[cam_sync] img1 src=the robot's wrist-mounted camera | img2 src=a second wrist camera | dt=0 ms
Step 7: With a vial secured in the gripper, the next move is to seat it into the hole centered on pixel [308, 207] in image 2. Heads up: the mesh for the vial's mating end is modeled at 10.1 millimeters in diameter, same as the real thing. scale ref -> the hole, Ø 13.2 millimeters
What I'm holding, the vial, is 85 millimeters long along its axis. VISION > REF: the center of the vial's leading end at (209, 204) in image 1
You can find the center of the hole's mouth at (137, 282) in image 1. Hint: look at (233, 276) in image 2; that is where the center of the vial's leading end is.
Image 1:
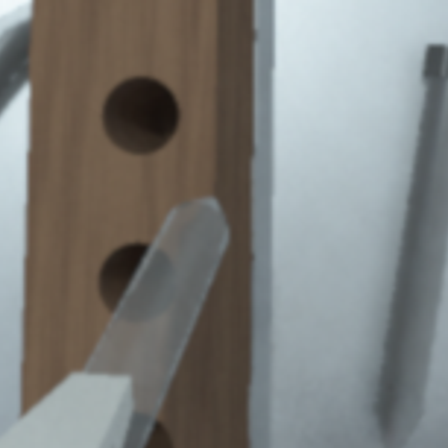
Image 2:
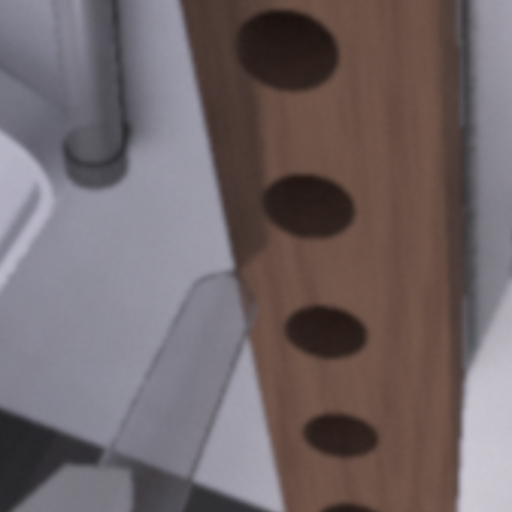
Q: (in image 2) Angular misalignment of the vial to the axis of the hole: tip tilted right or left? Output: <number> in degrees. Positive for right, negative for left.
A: 4

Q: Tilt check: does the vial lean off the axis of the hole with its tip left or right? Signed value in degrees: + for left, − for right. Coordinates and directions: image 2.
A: -4

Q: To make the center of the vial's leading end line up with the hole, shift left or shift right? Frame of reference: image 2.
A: right

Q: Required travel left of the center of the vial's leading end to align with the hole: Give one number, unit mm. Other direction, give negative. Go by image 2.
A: -8.3

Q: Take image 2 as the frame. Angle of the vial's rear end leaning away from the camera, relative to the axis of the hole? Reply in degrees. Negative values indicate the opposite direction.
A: -22

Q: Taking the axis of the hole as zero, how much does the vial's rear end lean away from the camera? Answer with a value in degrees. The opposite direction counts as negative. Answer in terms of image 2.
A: -22

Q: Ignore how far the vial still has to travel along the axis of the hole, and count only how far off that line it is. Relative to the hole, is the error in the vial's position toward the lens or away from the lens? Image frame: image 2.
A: Away from the lens

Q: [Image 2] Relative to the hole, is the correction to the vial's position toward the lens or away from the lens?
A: Toward the lens

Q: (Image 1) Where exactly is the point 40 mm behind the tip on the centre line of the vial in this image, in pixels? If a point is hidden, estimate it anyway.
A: (141, 346)

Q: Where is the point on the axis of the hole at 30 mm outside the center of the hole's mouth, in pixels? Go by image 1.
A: (78, 316)

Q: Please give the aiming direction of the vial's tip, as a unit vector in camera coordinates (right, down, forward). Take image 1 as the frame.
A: [0.07, -0.31, 0.95]

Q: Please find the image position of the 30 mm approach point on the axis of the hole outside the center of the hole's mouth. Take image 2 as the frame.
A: (273, 387)

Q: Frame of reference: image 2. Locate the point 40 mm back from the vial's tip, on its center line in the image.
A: (162, 436)

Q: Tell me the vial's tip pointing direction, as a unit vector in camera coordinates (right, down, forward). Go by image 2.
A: [0.07, -0.31, 0.95]

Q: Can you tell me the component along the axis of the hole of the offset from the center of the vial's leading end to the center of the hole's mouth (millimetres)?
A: 1.8 mm

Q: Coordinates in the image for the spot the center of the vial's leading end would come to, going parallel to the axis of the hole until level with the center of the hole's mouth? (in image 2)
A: (236, 267)

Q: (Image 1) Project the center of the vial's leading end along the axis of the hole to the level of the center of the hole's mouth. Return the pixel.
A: (211, 203)

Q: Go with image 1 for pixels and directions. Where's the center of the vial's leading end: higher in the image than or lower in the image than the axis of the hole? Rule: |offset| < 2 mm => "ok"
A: higher
